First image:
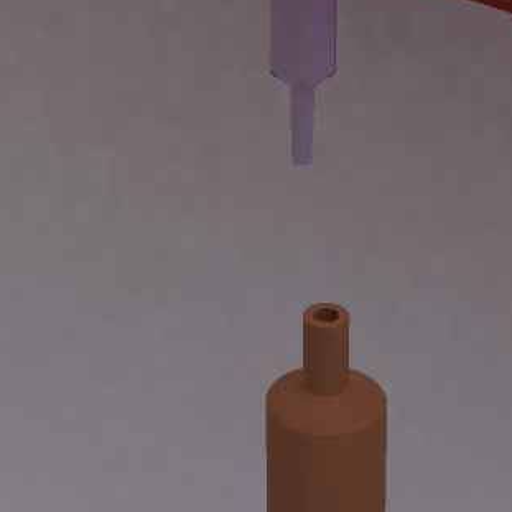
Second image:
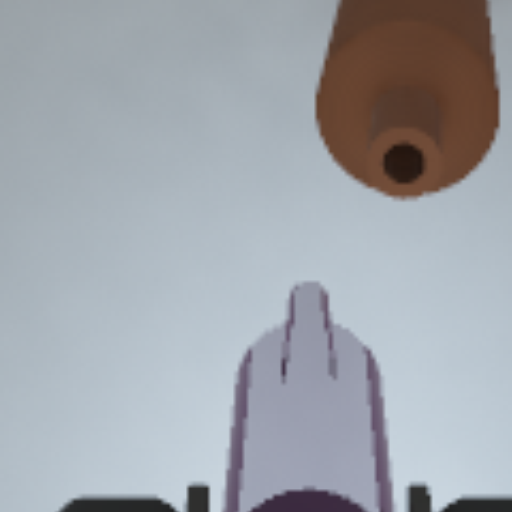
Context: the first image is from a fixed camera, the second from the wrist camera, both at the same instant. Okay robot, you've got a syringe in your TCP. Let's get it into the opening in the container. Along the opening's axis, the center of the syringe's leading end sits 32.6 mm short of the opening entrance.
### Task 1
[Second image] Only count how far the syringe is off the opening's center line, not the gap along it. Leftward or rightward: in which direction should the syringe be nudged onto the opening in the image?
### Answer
Rightward
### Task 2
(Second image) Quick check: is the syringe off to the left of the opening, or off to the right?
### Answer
It's off to the left.
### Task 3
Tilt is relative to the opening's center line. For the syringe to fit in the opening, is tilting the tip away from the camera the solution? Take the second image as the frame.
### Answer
No
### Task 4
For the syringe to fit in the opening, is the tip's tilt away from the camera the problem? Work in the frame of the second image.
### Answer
Yes
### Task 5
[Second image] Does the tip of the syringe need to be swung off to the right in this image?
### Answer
Yes.
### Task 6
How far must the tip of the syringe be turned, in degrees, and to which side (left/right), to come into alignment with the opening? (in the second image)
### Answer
4 degrees, right
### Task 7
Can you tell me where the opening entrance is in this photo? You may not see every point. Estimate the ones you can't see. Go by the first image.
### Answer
[326, 315]
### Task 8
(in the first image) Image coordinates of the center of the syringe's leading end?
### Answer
[301, 161]
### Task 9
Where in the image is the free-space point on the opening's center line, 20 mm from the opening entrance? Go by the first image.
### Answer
[326, 211]
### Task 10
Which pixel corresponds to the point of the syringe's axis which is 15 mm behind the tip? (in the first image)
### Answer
[302, 72]
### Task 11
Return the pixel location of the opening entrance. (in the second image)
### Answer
[403, 163]
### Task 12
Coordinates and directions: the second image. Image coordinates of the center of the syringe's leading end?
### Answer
[308, 299]
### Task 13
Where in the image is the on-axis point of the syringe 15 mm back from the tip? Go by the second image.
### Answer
[308, 384]
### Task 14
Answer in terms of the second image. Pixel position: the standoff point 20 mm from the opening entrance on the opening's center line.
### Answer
[398, 243]
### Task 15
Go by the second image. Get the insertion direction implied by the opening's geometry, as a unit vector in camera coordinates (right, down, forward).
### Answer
[0.08, -0.20, 0.98]
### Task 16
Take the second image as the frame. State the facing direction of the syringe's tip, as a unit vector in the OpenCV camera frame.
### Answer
[0.00, -0.17, 0.99]
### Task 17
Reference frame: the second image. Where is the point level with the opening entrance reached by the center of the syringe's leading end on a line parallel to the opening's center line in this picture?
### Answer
[335, 158]
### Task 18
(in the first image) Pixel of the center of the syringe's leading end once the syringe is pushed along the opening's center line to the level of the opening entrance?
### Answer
[302, 334]
